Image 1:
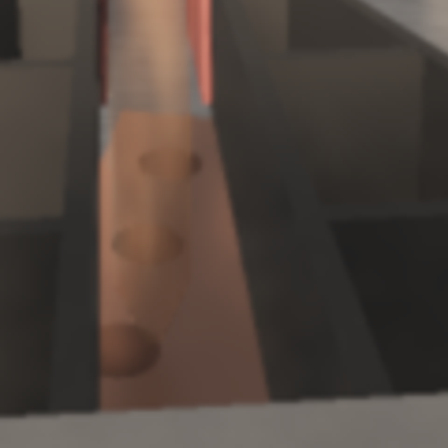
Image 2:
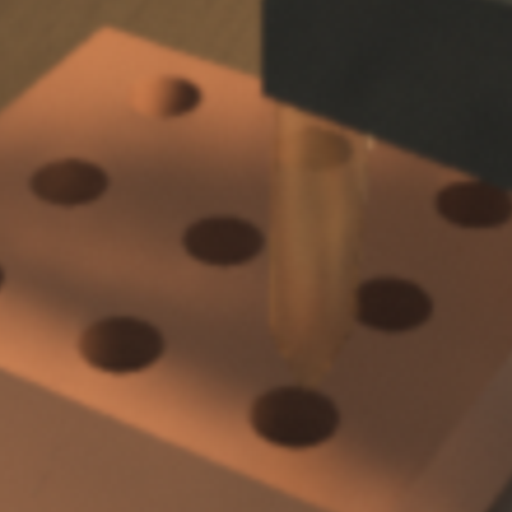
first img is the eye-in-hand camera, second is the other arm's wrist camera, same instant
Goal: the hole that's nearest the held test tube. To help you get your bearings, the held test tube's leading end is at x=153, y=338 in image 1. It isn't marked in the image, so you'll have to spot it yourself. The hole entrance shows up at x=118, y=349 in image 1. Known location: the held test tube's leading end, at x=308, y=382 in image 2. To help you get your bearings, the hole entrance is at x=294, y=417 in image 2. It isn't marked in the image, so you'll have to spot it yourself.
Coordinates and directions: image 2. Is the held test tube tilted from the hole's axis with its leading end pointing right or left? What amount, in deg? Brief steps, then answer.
Leading end at x=308, y=382
30 mm back along its center line: x=318, y=199
If it were straight, that would be at x=328, y=196
The difference has a component of 10.2 px left
At about 7.89 px/mm, that's 10.2 / 7.89 = 1.3 mm
Its tail end leans asin(1.3 / 30) = 2° that way, so its leading end points right
Answer: 2° right
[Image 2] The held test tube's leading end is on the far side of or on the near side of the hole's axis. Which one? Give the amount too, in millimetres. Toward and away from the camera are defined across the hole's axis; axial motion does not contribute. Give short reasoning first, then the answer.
Image 2: leading end at x=308, y=382, hole at x=294, y=417
Image 1: leading end at x=153, y=338, hole at x=118, y=349
Let g be the gap along the axis, d the offset away from image 2's camera, and s the offset to the right in image 2
s ≈ 1.5 mm
In image 2 it looks 4.9 mm out along the axis: 0.75 g + 0.66 d = 4.9
In image 1 it looks 5.3 mm across the axis (right is positive): 0.96 d + 0.27 s = 5.3
Solving: g = 2.0 mm, d = 5.1 mm
Answer: 5.1 mm to the far side
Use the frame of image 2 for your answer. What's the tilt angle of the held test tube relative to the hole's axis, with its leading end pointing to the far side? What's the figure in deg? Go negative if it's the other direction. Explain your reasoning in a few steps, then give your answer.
If it were straight, the held test tube would be seen about 50° from end-on
It's seen about 48° from end-on
Its tail end leans 50 - 48 = 2° to the near side, so its leading end points to the far side
Answer: +2
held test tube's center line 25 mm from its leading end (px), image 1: x=150, y=190
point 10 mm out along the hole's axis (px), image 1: x=119, y=293
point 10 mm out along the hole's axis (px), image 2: x=299, y=361
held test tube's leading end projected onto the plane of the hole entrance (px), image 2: x=307, y=394
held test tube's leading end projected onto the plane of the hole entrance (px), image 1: x=153, y=349
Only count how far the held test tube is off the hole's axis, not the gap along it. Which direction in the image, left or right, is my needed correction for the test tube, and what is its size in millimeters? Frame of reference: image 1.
Left, 5.3 mm
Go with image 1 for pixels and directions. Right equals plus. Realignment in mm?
-5.3 mm
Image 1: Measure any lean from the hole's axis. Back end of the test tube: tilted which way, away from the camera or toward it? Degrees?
Away from the camera, 2°
